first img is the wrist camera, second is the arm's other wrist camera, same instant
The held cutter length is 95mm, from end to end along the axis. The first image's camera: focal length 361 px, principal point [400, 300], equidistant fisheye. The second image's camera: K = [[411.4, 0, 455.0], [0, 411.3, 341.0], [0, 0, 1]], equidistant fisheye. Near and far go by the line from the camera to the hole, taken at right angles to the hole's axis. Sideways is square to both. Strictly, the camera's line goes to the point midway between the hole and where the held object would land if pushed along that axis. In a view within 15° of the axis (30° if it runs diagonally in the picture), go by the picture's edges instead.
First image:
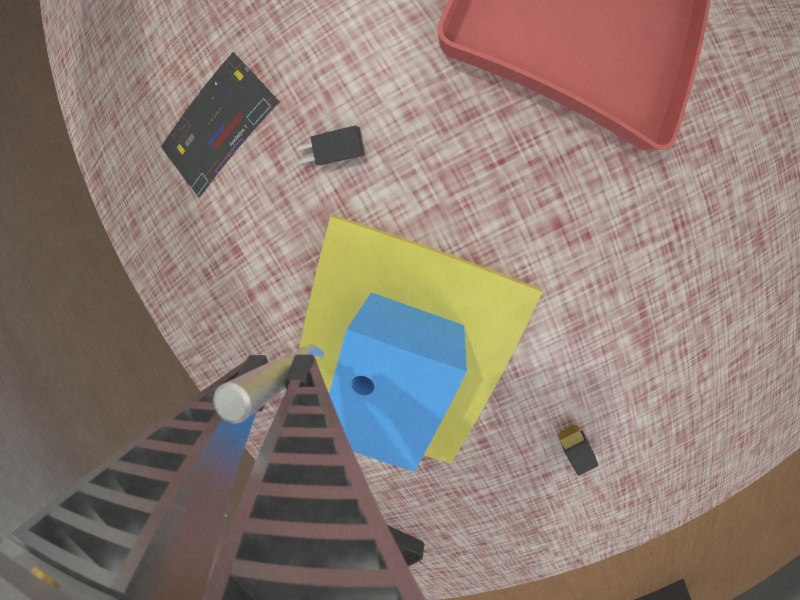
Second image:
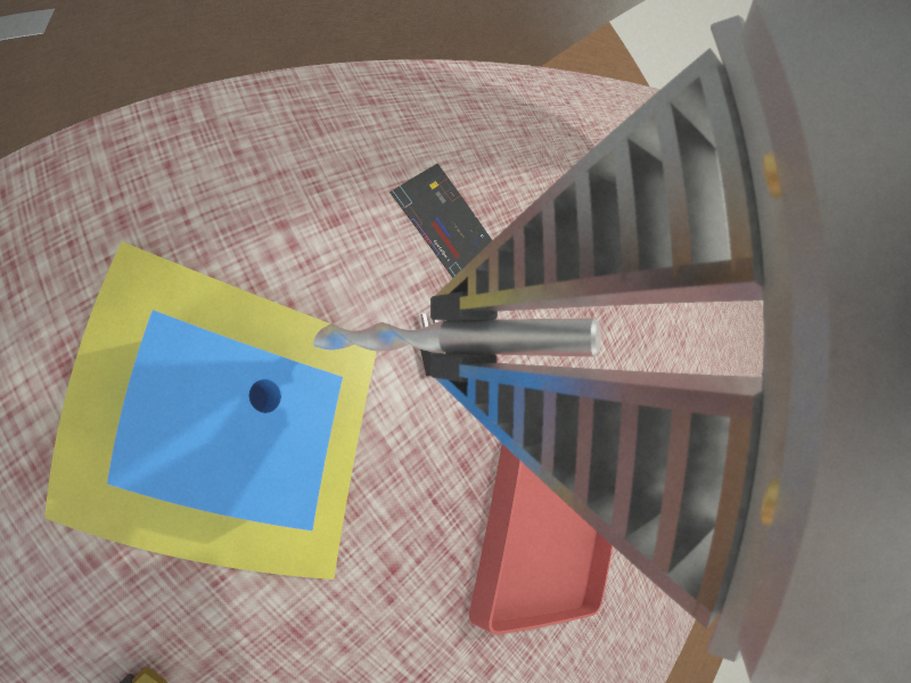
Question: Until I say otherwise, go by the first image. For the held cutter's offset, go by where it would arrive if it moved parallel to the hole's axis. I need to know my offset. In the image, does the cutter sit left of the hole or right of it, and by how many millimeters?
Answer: Left of it, 27.4 mm
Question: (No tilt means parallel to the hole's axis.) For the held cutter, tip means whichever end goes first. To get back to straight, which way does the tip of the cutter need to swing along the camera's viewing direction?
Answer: Toward the camera
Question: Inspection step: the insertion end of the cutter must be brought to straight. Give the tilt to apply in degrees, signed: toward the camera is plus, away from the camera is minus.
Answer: 23°
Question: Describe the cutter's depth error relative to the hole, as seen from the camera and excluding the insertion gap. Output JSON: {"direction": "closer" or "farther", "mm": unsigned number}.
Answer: {"direction": "closer", "mm": 8.0}
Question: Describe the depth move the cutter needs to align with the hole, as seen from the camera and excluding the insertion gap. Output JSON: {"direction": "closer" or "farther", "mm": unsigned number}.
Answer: {"direction": "farther", "mm": 8.0}
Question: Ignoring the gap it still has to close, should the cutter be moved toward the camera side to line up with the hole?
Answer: No
